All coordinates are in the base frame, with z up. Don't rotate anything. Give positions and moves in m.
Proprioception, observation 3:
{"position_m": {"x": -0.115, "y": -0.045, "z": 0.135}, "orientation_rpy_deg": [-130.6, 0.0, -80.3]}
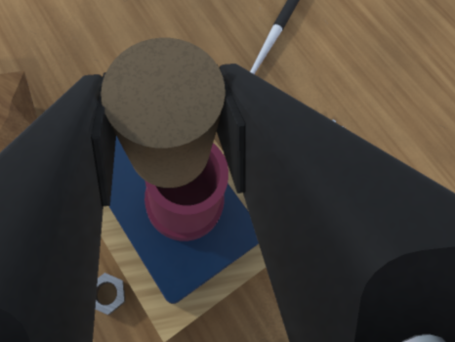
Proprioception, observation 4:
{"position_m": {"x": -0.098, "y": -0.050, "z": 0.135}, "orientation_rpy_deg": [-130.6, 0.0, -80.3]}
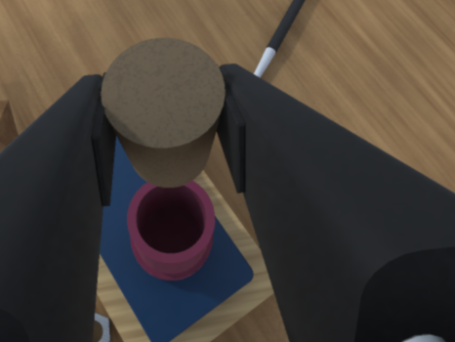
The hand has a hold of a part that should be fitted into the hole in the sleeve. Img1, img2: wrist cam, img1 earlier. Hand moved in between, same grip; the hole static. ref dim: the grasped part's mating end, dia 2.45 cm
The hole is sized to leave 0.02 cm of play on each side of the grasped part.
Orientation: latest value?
[-130.6, 0.0, -80.3]
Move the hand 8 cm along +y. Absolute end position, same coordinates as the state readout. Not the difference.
{"x": -0.098, "y": 0.030, "z": 0.135}
